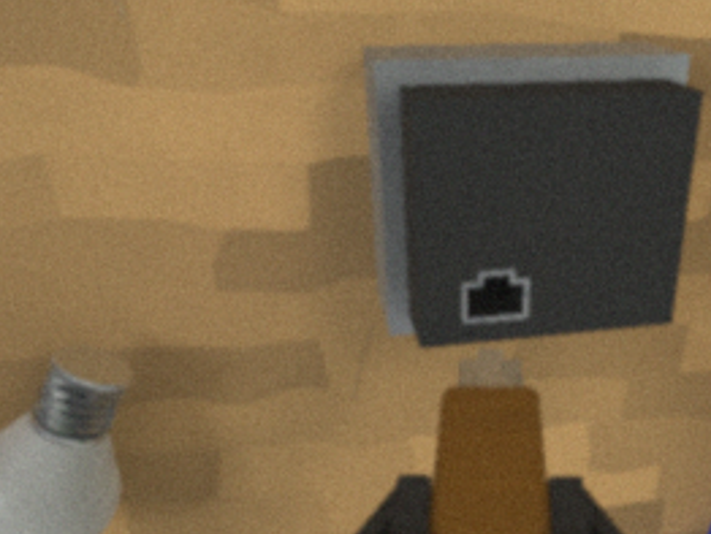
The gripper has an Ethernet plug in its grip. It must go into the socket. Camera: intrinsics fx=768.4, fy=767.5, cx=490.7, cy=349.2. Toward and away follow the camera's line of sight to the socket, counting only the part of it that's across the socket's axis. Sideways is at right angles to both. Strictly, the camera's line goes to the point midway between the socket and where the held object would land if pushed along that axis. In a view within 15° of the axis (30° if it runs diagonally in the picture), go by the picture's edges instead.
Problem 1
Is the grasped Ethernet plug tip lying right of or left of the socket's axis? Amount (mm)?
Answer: Left, 8 mm
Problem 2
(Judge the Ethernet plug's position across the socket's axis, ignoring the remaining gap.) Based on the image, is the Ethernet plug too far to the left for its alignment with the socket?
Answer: Yes
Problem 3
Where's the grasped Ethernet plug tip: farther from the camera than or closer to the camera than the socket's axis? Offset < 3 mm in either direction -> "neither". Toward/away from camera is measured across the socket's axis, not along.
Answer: Farther
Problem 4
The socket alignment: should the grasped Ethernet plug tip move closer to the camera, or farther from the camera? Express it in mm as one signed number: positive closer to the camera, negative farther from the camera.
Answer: 5
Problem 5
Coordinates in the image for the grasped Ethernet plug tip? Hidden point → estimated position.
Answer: (490, 372)
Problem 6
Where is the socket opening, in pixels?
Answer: (496, 300)
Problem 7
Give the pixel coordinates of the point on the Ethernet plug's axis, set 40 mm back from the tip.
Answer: (489, 512)
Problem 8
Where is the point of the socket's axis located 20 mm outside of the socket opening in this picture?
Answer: (521, 344)
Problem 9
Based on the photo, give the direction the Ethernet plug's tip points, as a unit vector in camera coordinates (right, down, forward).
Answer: [0.00, -0.50, 0.86]
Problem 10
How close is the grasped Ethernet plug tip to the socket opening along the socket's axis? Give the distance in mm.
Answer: 15 mm
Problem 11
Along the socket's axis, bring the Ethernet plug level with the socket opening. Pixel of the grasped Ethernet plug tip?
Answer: (473, 337)
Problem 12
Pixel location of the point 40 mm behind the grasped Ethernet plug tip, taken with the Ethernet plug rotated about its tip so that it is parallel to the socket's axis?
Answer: (552, 499)
